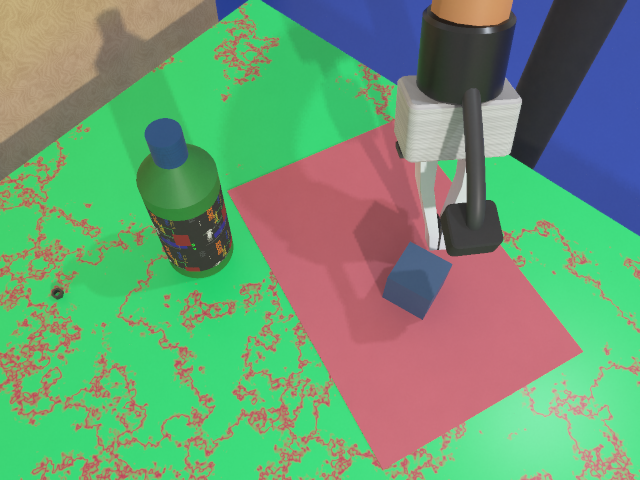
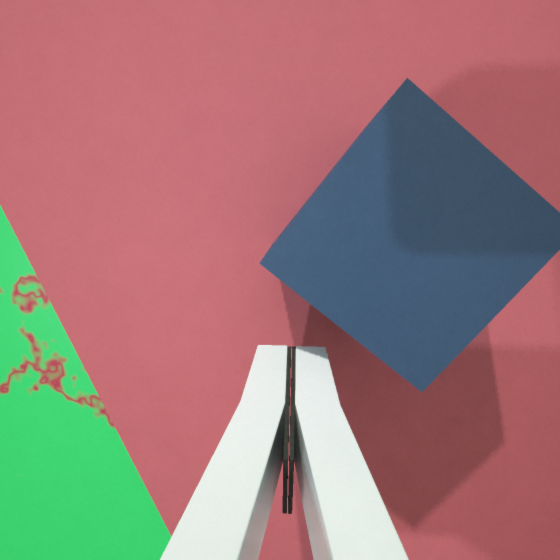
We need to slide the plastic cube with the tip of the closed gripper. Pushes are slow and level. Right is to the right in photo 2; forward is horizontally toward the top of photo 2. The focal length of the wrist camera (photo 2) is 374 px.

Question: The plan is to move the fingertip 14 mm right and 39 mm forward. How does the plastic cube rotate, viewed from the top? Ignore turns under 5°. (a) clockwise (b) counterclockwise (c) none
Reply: a
